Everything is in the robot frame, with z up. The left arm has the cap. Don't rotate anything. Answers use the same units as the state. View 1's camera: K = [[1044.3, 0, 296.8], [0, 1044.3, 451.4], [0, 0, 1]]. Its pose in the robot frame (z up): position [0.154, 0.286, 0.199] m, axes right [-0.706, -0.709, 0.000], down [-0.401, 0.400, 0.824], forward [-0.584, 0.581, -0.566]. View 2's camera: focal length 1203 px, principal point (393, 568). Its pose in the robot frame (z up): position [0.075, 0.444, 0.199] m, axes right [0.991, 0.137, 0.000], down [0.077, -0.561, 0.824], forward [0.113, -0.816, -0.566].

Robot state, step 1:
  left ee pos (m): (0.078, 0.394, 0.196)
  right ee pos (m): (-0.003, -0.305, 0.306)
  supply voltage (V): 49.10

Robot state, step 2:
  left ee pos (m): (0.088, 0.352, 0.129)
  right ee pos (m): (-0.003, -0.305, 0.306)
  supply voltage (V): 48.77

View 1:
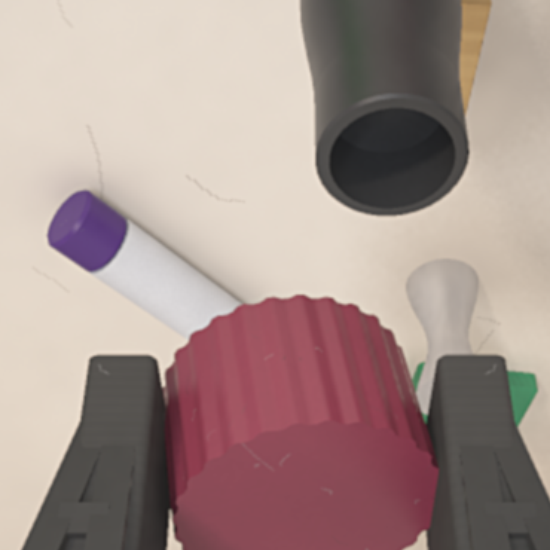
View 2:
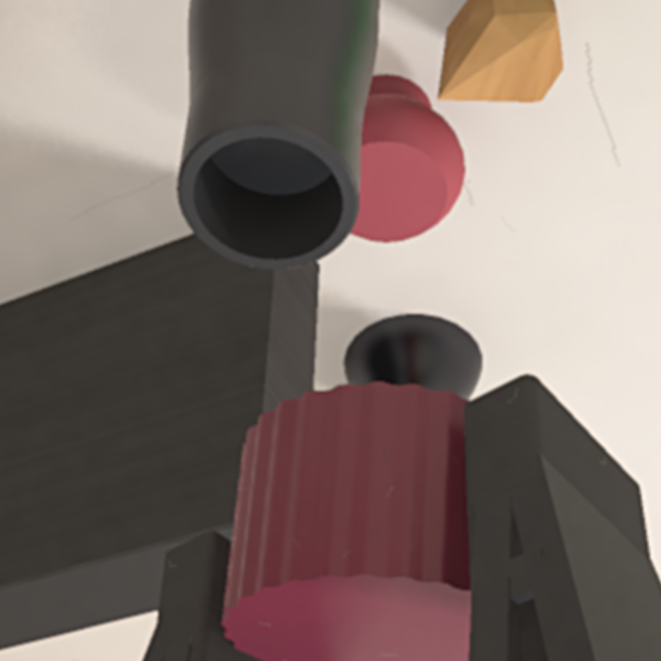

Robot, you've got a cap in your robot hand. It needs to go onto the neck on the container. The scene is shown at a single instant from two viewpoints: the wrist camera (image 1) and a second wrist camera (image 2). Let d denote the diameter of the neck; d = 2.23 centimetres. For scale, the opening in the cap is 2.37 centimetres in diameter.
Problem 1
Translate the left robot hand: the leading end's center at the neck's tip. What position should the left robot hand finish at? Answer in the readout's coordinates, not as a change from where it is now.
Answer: (0.074, 0.345, 0.083)
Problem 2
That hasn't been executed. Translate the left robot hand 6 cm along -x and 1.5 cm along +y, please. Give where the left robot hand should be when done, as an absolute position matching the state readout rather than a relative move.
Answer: (0.028, 0.367, 0.129)
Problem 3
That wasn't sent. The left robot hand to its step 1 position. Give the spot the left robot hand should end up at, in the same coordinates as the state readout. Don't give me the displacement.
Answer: (0.078, 0.394, 0.196)
